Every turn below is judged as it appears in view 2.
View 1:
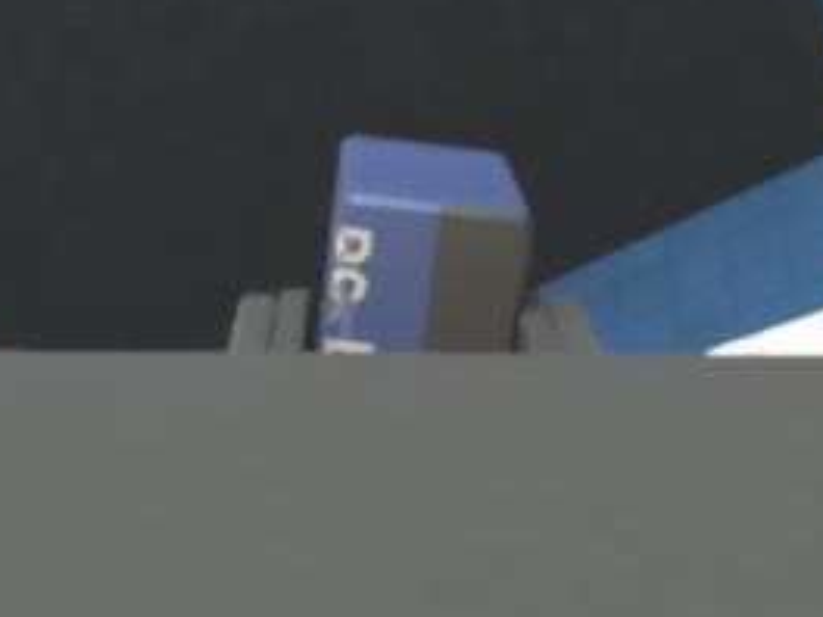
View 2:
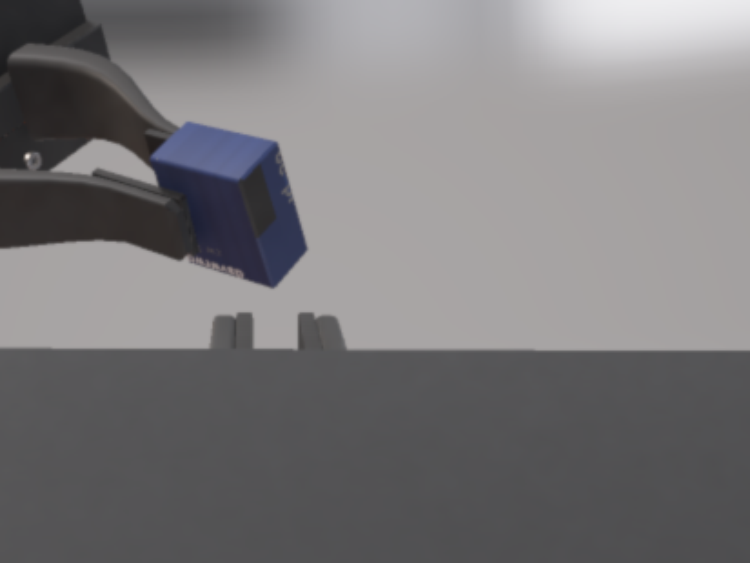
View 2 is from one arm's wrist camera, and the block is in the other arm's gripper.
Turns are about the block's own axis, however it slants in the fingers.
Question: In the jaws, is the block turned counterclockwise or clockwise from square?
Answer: counterclockwise
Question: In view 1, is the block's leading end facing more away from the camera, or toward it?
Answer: away
